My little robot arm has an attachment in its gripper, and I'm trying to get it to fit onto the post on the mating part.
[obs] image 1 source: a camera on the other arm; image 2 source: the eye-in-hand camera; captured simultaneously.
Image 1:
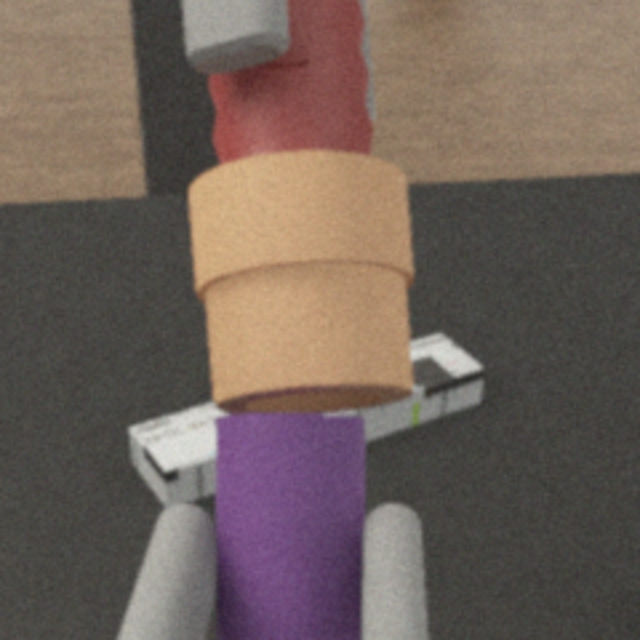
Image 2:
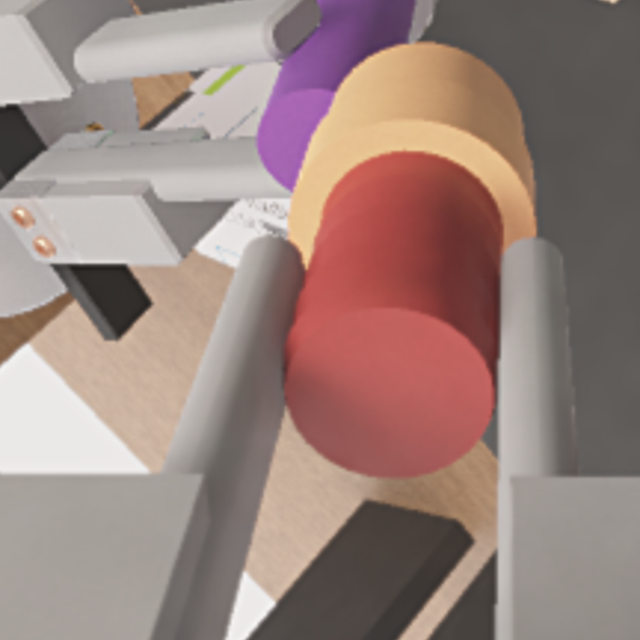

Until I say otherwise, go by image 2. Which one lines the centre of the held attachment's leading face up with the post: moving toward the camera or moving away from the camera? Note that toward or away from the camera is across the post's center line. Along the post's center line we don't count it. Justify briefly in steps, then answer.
Image 2: leading end at [426, 135], post at [320, 146]
Image 1: leading end at [314, 402], post at [290, 418]
Let g be the gap along the axis, d the offset away from image 2's camera, and s the offset to the right in image 2
s ≈ 15.6 mm
In image 2 it looks -6.3 mm out along the axis: 0.52 g + 0.85 d - 0.06 s = -6.3
In image 1 it looks 2.5 mm out along the axis: 1.0 g + 0.04 d - 0.05 s = 2.5
Solving: g = 3.6 mm, d = -8.5 mm
Answer: Away

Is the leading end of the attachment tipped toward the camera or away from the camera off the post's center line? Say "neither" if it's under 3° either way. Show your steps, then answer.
If it were straight, the attachment would be seen about 30° from end-on
It's seen about 24° from end-on
Its back end leans 30 - 24 = 6° toward the camera, so its leading end points away from the camera
Answer: Away
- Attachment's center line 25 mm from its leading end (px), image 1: [301, 238]
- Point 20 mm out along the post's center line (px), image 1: [290, 270]
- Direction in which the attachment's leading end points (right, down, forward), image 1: [0.08, 1.00, -0.01]
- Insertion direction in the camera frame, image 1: [0.00, 1.00, 0.04]
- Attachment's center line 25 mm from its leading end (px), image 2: [415, 209]
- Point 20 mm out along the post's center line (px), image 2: [300, 214]
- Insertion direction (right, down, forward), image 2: [0.01, -0.57, 0.82]
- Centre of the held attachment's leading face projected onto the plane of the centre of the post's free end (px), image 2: [427, 124]
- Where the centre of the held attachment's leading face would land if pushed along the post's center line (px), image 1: [314, 426]

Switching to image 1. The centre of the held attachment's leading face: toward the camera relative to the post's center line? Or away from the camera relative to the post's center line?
Away

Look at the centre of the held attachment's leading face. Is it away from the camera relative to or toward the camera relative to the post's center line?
Away

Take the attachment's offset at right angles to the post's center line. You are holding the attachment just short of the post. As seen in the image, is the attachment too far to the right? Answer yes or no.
Yes

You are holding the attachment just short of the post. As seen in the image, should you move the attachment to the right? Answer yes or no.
No
